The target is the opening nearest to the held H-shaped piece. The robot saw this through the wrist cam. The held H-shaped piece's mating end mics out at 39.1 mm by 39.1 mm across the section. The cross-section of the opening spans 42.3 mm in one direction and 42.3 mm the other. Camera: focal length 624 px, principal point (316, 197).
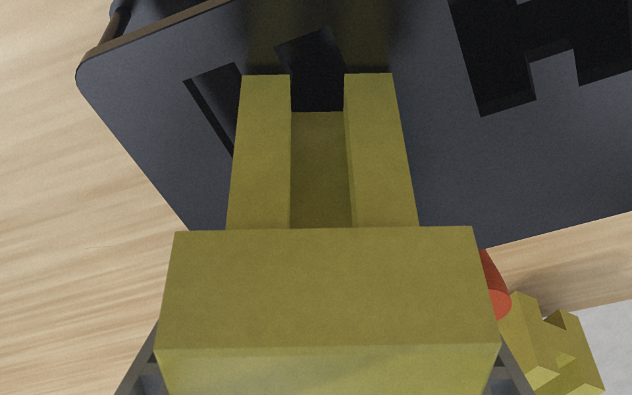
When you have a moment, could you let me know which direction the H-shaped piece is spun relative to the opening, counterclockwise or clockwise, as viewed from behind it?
Clockwise
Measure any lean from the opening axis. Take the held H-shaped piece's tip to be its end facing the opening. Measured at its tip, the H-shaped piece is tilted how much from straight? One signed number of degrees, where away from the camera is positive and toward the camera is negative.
-2.8°
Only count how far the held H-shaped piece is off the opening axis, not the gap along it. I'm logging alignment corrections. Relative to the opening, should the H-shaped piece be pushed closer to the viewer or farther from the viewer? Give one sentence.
It should be pushed closer to the viewer.
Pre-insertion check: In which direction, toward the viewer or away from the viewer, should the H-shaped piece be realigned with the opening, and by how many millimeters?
Toward the viewer, 4 mm
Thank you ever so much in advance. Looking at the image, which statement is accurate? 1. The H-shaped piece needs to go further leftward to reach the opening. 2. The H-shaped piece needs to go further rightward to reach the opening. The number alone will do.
1
